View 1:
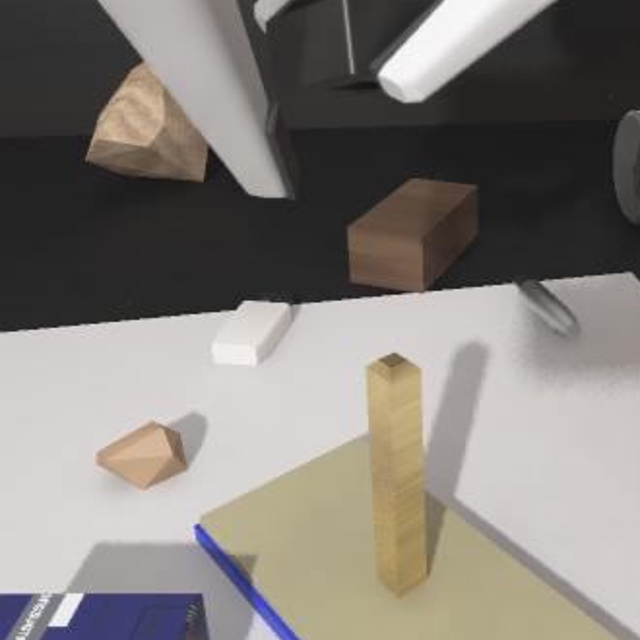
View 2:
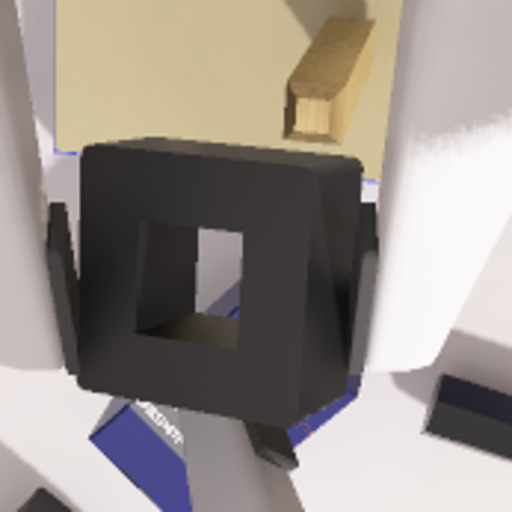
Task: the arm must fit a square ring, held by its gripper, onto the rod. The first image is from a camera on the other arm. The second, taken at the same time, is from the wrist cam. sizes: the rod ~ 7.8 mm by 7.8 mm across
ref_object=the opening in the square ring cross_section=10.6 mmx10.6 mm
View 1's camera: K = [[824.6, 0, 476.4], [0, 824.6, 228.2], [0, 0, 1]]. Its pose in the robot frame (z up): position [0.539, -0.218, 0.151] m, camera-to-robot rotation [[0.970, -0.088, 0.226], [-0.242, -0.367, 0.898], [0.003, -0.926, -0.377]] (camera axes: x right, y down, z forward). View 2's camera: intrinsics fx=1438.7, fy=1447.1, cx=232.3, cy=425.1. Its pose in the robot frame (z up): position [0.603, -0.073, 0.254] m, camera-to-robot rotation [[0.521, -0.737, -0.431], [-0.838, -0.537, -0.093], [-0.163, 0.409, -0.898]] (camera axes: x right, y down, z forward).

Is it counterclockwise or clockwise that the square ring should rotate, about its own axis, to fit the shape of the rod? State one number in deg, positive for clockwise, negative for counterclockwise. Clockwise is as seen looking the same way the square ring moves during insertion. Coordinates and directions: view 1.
3

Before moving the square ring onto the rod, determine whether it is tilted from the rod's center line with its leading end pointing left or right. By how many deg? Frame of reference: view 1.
Right, 4 deg

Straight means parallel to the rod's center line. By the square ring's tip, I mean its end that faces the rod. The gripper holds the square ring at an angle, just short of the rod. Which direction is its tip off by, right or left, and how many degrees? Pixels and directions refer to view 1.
Right, 4 degrees

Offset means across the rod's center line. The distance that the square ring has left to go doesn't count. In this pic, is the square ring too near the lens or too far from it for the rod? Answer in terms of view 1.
Too near

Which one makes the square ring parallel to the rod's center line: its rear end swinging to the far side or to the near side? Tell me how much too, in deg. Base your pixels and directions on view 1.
Near side, 18 deg

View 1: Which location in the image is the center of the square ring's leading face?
[367, 86]

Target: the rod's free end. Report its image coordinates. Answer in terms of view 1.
[392, 360]

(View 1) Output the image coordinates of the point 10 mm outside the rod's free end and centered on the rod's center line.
[391, 315]

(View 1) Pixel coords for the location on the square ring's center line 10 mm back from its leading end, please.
[361, 26]

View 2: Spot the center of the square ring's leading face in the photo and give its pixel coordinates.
[245, 266]

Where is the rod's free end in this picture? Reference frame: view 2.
[312, 116]

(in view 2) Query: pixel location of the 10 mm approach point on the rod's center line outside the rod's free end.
[303, 133]

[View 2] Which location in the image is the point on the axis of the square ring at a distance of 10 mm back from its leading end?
[199, 281]

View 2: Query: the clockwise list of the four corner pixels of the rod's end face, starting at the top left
[297, 97], [330, 100], [327, 134], [294, 131]

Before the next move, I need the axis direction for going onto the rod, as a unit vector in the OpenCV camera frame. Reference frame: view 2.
[0.16, -0.41, 0.90]

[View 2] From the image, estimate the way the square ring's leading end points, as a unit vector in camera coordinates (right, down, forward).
[0.44, -0.23, 0.87]

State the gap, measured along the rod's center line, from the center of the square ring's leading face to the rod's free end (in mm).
55 mm

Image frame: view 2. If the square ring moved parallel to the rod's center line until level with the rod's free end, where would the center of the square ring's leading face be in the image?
[309, 137]

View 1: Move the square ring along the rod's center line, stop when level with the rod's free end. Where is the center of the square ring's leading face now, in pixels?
[380, 364]
